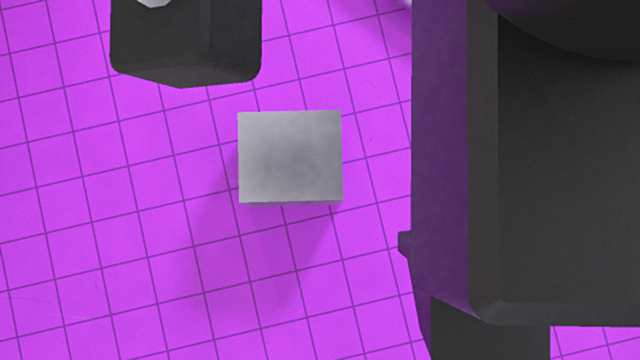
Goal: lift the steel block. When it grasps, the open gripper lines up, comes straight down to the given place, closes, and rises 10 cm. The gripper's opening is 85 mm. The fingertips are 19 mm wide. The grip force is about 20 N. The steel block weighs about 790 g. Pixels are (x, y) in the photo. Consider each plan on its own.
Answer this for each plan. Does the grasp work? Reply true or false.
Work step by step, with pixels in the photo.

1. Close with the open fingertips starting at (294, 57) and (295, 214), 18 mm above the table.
Way in: clear.
The fingers overlap it by 25 mm from their tips.
Width at the pads: 44 mm
Once gripped, the pads press on it head-on.
Weight: about 790 g
Center of mass: (292, 160), 2 mm horizontally from the middle of where it's gripped
The pads can hold that.
Answer: true

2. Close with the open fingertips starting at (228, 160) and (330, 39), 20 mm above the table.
Way in: clear.
The fingers overlap it by 23 mm from their tips.
They meet a corner or a slope.
That's too steep for friction to hold.
Answer: false

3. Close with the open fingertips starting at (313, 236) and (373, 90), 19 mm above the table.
Way in: clear.
The fingers overlap it by 24 mm from their tips.
They meet a corner or a slope.
That's too steep for friction to hold.
Answer: false

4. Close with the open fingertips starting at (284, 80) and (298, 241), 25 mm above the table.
Way in: clear.
The fingers overlap it by 18 mm from their tips.
Width at the pads: 45 mm
Once gripped, the pads press on it head-on.
Weight: about 790 g
Center of mass: (292, 160), 1 mm horizontally from the middle of where it's gripped
The pads can hold that.
Answer: true

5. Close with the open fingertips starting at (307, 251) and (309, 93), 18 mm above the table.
Way in: clear.
The fingers overlap it by 26 mm from their tips.
Width at the pads: 45 mm
Once gripped, the pads press on it head-on.
Weight: about 790 g
Center of mass: (292, 160), 9 mm horizontally from the middle of where it's gripped
The pads can hold that.
Answer: true

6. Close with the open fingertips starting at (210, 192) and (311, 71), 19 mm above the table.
Way in: clear.
The fingers overlap it by 25 mm from their tips.
They meet a corner or a slope.
That's too steep for friction to hold.
Answer: false

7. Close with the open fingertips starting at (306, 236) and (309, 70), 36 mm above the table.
Way in: clear.
The fingers overlap it by 8 mm from their tips.
Width at the pads: 45 mm
Once gripped, the pads press on it head-on.
Weight: about 790 g
Center of mass: (292, 160), 9 mm horizontally from the middle of where it's gripped
The pads can hold that.
Answer: true

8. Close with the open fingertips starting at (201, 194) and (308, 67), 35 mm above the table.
Way in: clear.
The fingers overlap it by 9 mm from their tips.
They meet a corner or a slope.
That's too steep for friction to hold.
Answer: false
